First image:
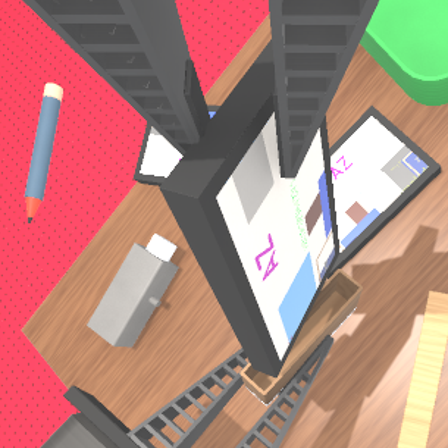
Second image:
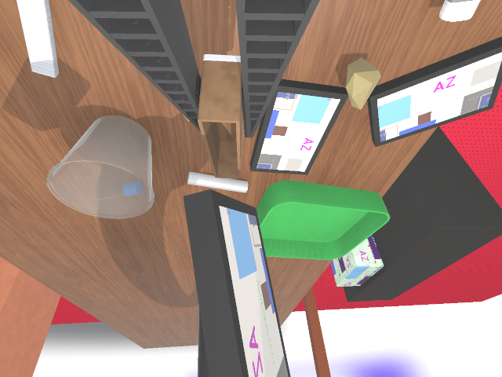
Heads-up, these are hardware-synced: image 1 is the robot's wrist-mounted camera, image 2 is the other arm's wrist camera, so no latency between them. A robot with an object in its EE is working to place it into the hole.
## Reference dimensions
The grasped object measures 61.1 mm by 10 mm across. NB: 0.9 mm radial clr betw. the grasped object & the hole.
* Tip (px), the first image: (299, 307)
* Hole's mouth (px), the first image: (303, 328)
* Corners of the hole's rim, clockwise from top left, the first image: (339, 271), (359, 287), (264, 391), (243, 372)
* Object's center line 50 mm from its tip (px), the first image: (278, 226)
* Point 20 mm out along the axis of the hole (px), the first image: (304, 313)
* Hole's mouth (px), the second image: (224, 156)
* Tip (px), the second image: (228, 203)
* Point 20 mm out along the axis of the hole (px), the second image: (221, 199)
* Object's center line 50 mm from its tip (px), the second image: (250, 326)
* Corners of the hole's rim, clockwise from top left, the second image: (201, 121), (235, 123), (238, 178), (217, 177)
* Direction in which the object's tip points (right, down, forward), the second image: [-0.20, -0.96, 0.22]
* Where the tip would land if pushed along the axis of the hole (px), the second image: (230, 156)
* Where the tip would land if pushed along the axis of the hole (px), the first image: (298, 324)

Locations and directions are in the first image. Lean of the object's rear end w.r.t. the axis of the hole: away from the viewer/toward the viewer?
Away

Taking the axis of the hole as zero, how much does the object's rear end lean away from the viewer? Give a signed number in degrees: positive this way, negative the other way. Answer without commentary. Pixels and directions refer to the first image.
10

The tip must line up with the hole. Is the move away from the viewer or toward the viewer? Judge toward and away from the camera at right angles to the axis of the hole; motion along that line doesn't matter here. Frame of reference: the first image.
Toward

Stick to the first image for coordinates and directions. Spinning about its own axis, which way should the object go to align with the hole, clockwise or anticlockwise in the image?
It should go clockwise.

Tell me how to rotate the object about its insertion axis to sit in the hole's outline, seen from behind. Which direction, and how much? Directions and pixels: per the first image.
Clockwise, 17 degrees

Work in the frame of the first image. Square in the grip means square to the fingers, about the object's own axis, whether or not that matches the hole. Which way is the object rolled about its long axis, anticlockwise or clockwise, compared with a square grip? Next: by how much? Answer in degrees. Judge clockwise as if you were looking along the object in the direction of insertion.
Clockwise, 24°

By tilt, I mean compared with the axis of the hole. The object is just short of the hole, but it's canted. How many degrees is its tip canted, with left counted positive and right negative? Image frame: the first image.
-9°

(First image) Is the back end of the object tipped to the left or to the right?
left

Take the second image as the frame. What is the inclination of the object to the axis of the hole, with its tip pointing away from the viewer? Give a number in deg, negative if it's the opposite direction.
-1
